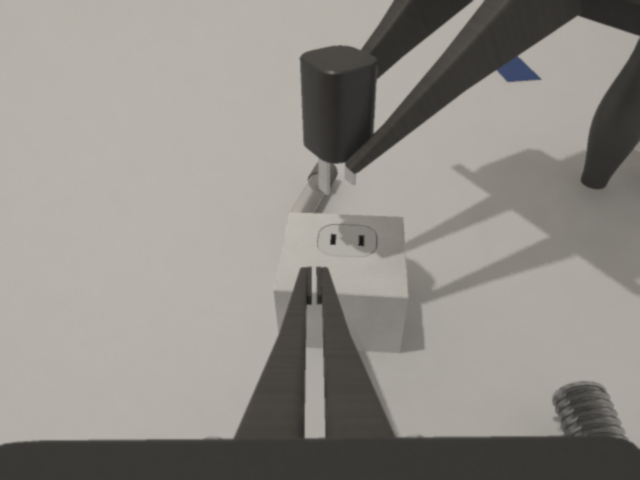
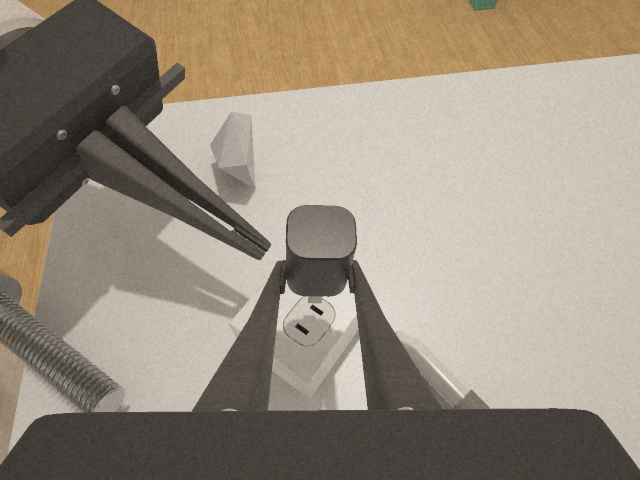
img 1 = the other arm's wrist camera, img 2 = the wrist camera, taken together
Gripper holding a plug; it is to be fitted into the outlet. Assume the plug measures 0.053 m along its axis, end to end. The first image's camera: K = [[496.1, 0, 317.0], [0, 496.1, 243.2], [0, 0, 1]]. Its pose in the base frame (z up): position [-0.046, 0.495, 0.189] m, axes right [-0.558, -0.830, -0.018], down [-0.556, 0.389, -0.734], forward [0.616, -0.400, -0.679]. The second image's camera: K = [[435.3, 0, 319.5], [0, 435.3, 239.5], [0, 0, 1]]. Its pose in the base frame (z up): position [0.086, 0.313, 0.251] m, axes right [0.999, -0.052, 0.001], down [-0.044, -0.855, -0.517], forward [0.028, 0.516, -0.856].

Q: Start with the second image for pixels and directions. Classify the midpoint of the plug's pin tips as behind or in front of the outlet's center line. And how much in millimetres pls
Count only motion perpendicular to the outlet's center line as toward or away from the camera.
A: Behind, 4 mm
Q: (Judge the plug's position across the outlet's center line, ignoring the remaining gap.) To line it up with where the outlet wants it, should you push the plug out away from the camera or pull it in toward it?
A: Pull in
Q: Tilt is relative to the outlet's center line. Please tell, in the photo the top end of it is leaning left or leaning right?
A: right
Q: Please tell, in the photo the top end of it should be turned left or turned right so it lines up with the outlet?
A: left
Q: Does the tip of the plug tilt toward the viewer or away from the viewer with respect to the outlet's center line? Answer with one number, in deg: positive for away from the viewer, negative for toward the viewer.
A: 2
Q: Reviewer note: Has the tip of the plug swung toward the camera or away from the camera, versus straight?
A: The tip has swung 2° away from the camera.
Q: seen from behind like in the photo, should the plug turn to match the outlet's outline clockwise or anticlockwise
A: clockwise
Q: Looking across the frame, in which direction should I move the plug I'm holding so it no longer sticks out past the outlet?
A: To the left.
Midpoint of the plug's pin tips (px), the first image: (337, 187)
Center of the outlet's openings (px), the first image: (347, 239)
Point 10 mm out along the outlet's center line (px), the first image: (347, 223)
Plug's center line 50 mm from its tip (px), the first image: (338, 65)
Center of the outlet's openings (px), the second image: (309, 319)
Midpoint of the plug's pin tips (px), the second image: (314, 289)
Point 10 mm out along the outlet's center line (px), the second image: (309, 312)
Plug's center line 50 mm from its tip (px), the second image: (321, 234)
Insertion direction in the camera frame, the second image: [0.00, 0.52, 0.86]
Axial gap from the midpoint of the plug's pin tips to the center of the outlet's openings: 29 mm
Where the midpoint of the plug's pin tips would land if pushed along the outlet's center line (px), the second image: (315, 312)
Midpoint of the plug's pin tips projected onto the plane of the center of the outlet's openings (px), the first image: (336, 239)
